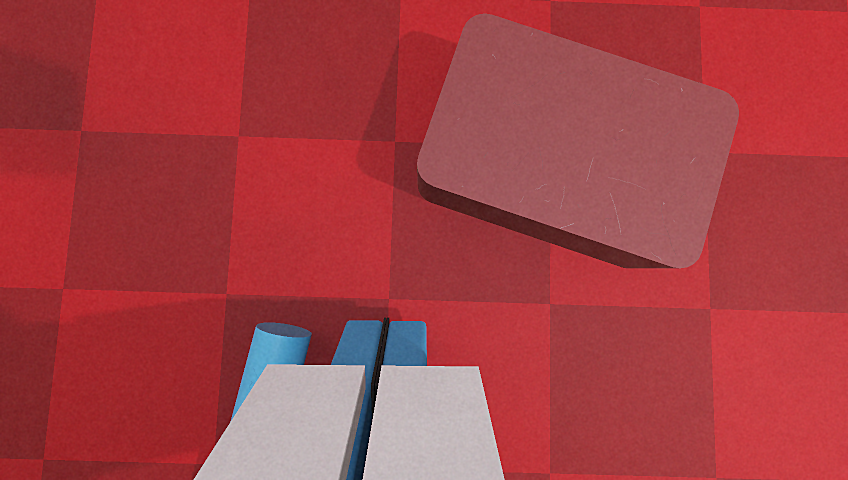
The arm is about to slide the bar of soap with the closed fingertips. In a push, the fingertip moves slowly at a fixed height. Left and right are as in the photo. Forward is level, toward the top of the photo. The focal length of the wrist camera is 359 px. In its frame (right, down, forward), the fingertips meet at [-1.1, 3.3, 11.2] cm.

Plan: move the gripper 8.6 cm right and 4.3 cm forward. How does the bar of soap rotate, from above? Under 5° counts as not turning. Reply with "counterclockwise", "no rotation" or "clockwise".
counterclockwise

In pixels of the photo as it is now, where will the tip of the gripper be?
[654, 209]
